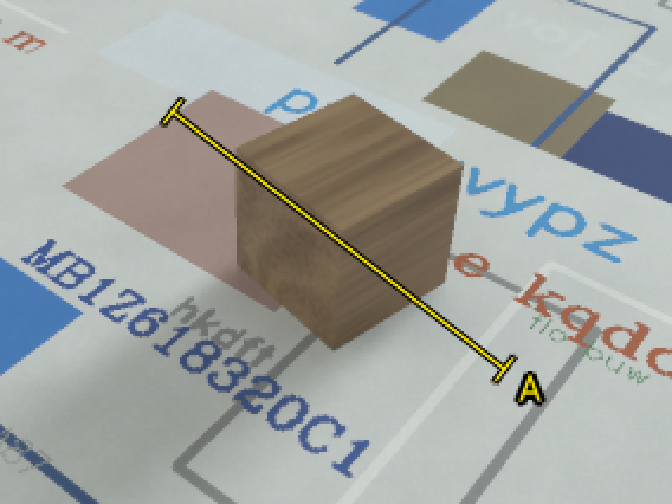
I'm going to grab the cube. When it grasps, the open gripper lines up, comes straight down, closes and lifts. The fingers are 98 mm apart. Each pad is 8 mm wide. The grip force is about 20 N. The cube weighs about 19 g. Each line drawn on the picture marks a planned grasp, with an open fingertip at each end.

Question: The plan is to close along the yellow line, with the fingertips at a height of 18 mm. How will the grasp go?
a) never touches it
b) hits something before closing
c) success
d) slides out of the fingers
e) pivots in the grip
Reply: c
